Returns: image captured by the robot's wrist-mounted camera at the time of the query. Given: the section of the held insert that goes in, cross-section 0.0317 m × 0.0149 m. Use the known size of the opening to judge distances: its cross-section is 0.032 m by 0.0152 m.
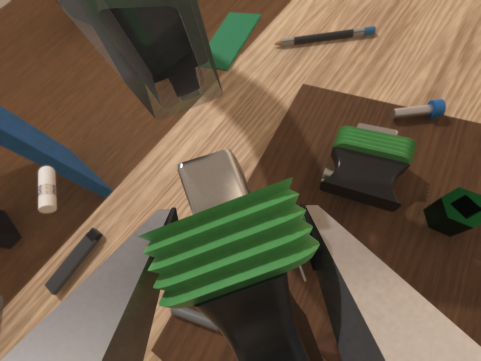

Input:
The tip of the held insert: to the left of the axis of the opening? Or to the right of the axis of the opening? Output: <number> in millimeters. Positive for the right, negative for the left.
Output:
2.9
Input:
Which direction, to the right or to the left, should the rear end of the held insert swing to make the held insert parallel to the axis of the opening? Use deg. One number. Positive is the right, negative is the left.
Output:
0
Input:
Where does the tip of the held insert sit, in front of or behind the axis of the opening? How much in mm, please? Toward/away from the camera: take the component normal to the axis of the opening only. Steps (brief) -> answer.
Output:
Leading end at [213, 163], opening at [166, 62]
Gap along the axis ≈ 20.0 mm
Pushed straight in, it lands at [194, 112]
Its miss has a component of 55.2 px away from the viewer
Scale that way ≈ 2.42 px/mm
Offset = 55.2 / 2.42 = 22.8 mm
So: Behind, 22.8 mm
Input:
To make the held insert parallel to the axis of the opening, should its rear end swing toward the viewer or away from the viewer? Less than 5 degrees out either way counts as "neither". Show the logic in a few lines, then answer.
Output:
If it were straight, the held insert would be seen about 66° from end-on
It's seen about 78° from end-on
Its rear end leans 78 - 66 = 12° away from the viewer, so its leading end points toward the viewer
So: Toward
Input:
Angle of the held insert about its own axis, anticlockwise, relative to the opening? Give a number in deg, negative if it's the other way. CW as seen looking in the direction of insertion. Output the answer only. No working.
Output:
3
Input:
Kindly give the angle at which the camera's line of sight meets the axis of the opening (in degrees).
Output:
43 degrees
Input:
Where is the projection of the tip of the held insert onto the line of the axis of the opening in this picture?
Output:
[189, 128]
